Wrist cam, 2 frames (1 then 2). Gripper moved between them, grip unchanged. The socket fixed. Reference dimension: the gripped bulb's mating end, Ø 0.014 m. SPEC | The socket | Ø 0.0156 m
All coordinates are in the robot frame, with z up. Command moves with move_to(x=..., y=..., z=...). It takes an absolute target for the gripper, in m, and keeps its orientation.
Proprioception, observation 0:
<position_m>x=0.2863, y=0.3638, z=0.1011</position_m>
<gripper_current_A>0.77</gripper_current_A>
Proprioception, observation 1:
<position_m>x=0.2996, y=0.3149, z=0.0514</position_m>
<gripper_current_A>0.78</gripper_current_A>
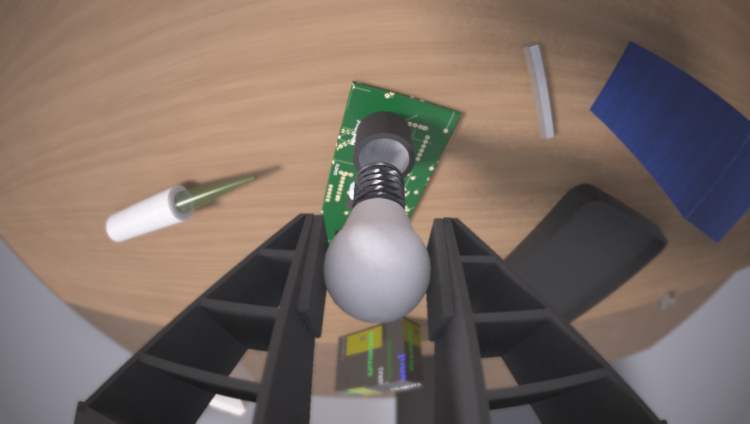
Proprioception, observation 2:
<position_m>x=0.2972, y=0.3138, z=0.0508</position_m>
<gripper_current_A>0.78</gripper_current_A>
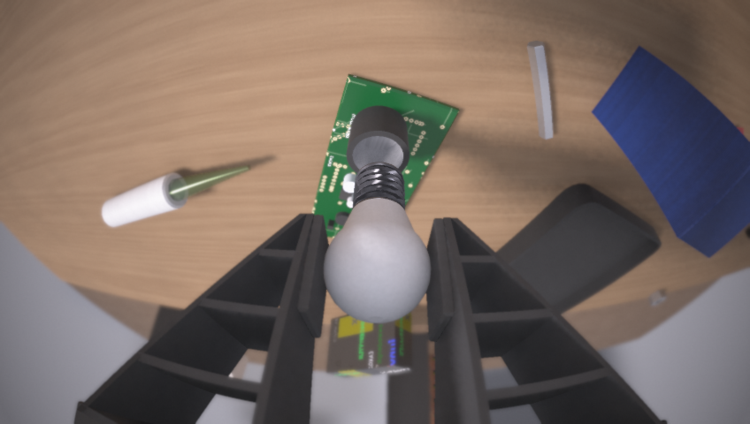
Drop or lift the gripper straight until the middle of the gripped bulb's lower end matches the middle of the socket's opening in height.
move_to(x=0.2972, y=0.3138, z=0.0405)
